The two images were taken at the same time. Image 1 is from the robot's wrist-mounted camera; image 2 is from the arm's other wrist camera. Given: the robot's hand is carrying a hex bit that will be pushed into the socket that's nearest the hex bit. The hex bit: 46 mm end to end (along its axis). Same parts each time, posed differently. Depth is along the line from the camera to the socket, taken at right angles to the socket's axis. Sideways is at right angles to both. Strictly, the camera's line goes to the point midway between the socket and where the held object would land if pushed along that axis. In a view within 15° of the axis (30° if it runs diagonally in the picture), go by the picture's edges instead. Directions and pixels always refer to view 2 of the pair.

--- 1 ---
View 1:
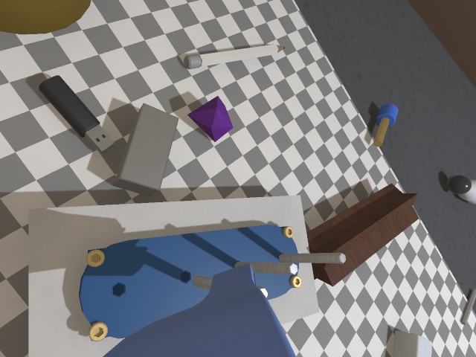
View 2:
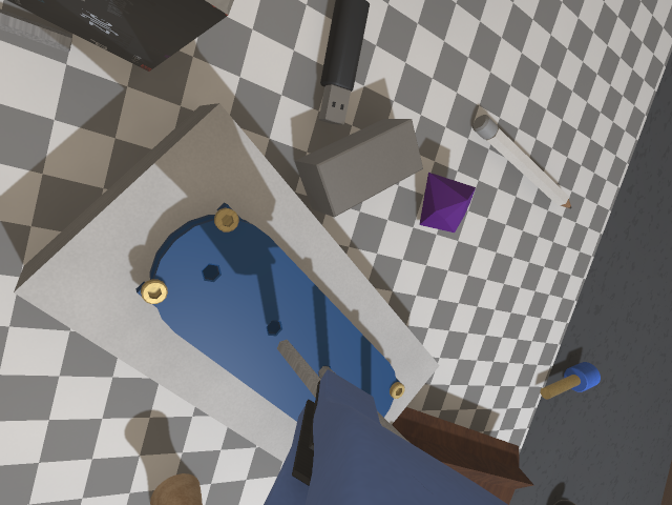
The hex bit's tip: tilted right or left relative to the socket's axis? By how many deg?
1.9° right
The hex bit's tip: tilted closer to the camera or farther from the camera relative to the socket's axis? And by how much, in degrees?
2.1° closer
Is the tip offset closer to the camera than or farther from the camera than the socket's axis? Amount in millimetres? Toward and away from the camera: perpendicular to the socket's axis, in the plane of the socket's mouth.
2.4 mm farther
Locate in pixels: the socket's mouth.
[274, 328]

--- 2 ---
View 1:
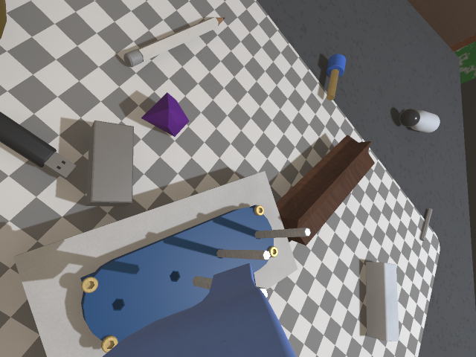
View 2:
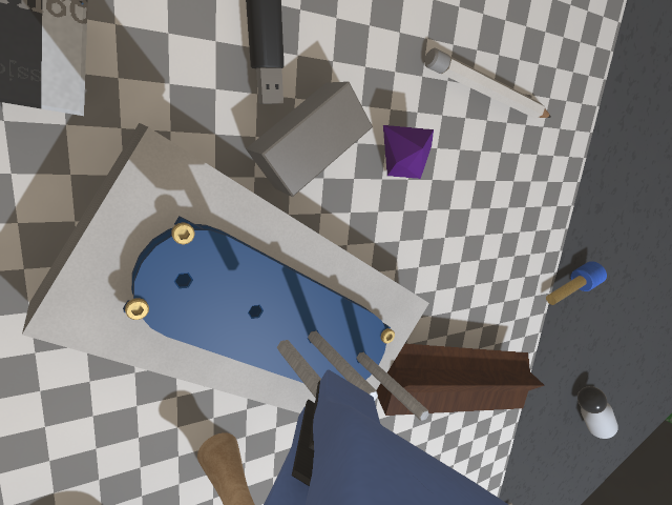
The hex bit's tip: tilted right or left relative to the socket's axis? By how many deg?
0.0°
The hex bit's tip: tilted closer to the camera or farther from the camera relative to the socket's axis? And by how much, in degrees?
0.0°
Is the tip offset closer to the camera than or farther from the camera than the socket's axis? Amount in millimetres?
0.0 mm
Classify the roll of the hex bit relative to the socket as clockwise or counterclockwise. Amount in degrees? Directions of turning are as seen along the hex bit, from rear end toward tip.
0.0°
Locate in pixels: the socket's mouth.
[255, 311]

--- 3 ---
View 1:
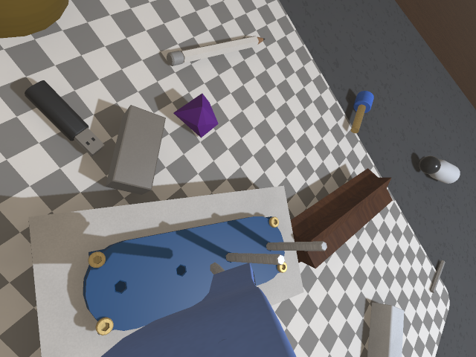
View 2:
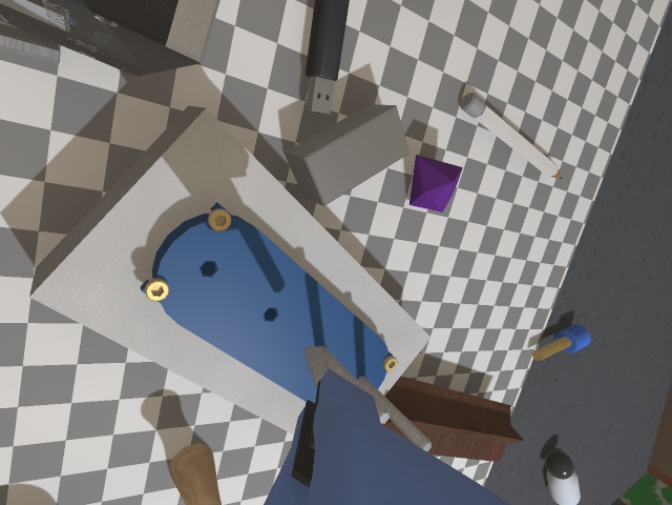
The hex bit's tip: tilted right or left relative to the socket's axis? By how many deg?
9.1° right
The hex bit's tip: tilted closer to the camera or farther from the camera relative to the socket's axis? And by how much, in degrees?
16.9° farther
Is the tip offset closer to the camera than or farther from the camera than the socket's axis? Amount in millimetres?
7.6 mm farther
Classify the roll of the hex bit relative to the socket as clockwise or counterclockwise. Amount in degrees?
11.4° clockwise
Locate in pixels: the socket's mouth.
[271, 314]

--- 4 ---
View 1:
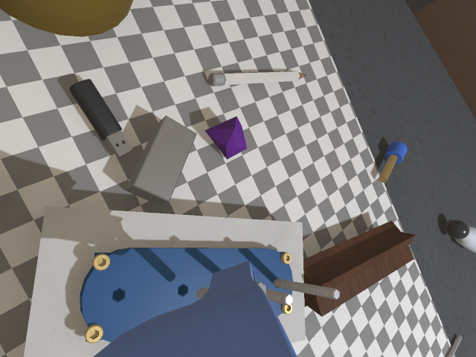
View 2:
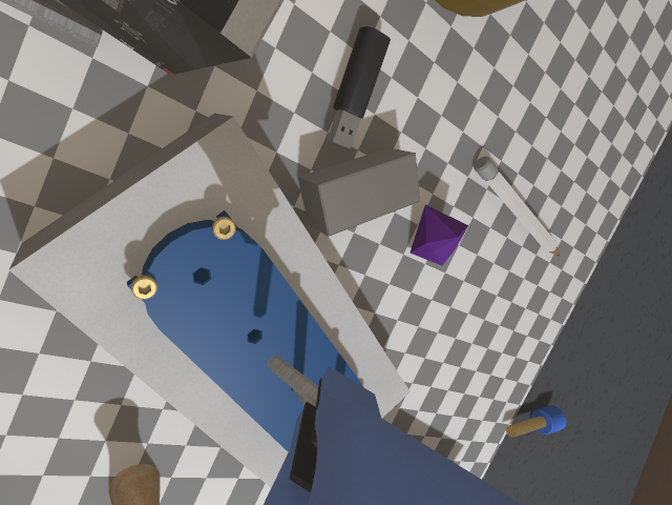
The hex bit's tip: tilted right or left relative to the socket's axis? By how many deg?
9.6° left
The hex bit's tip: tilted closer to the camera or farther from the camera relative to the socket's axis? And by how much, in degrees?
3.5° farther
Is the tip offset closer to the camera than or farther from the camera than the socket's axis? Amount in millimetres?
2.6 mm farther
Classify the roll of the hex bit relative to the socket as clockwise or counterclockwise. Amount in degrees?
0.7° clockwise
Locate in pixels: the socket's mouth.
[254, 336]

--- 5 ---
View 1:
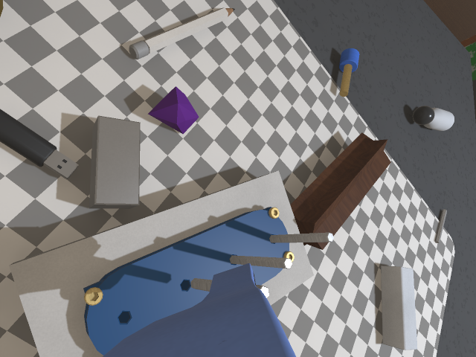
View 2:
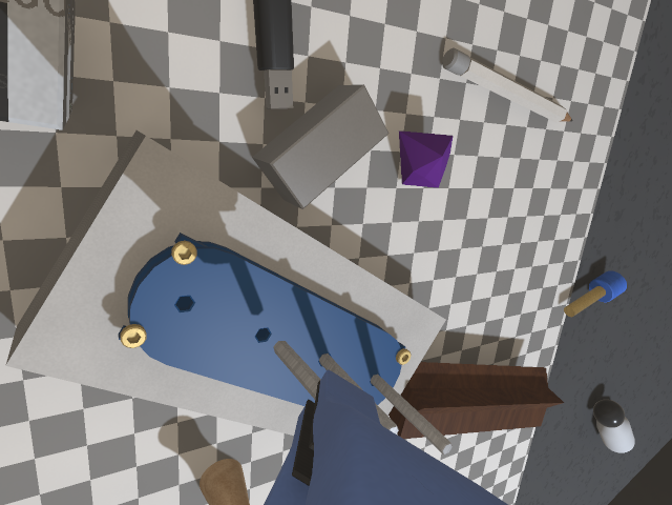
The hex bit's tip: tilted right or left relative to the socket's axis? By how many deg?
2.0° left
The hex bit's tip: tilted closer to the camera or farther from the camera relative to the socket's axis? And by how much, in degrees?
1.9° closer
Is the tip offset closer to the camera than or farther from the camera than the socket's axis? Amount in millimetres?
0.7 mm closer
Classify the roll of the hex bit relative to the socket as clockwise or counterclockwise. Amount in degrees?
13.0° clockwise
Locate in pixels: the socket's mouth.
[263, 335]
